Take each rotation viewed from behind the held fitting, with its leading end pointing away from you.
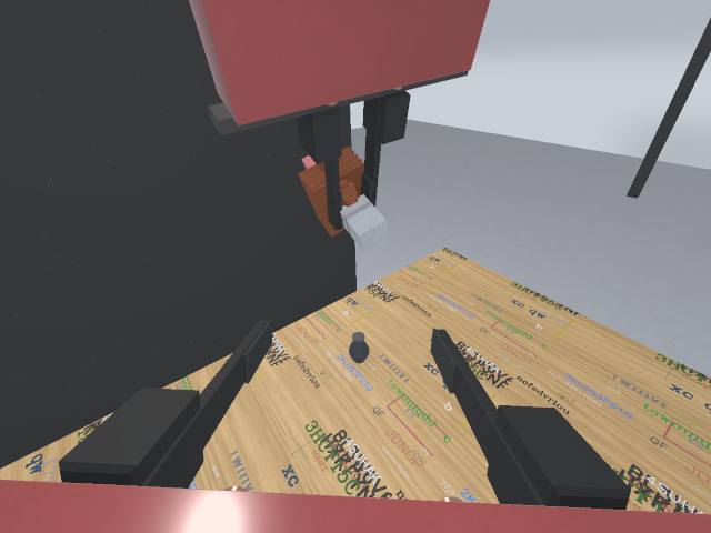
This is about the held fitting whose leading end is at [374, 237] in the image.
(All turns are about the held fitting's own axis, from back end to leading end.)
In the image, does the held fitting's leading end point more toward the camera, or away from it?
Toward
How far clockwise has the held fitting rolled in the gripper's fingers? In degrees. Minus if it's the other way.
14
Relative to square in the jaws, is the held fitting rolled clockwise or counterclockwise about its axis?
Clockwise
